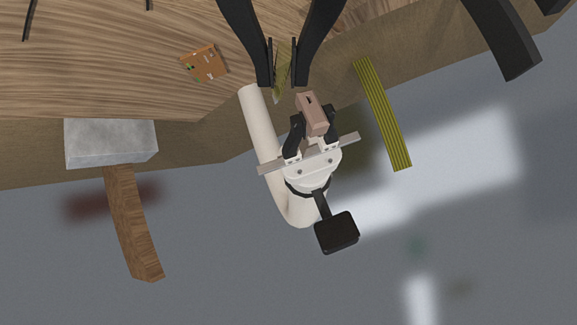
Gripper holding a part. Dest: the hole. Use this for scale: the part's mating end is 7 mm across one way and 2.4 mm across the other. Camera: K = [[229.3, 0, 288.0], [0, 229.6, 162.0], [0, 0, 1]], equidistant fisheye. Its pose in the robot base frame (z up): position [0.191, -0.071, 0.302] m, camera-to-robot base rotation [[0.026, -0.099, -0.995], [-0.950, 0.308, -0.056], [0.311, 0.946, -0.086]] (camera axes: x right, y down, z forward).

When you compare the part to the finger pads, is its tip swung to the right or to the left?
left
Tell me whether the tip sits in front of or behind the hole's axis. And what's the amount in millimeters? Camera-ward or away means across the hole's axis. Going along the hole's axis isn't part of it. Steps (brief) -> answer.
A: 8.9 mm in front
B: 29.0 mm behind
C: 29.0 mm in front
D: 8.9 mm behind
Tip at (275, 100), hole at (309, 98)
Gap along the axis ≈ 6.9 mm
Pushed straight in, it lands at (275, 105)
Its miss has a component of 10.7 px toward the viewer
Scale that way ≈ 1.2 px/mm
Offset = 10.7 / 1.2 = 8.9 mm
=> A
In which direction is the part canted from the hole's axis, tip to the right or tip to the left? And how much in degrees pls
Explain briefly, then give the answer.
Tip at (275, 100)
30 mm back along its center line: (281, 70)
If it were straight, that would be at (275, 69)
The difference has a component of 6.0 px to the right
At about 1.85 px/mm, that's 6.0 / 1.85 = 3.2 mm
Its tail end leans asin(3.2 / 30) = 6° that way, so its tip points to the left
=> 6 degrees left
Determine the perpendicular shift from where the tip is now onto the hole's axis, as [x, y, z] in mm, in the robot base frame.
[-1.9, -24.2, 1.5]
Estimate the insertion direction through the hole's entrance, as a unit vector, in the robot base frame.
[-0.97, 0.09, 0.21]
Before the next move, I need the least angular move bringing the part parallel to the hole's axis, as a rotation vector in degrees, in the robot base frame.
[1, 3, 5]
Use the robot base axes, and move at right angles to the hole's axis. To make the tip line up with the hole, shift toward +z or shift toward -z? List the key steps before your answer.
Move to the right ≈ 22.7 mm, along [0.00, -0.91, 0.42]
Move away from the viewer ≈ 8.9 mm, along [-0.22, -0.41, -0.89]
z: 22.7 × 0.42 + 8.9 × -0.89 = 1.6 mm
=> +z
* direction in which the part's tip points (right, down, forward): [-0.16, 0.30, 0.94]
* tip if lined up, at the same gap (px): (310, 93)
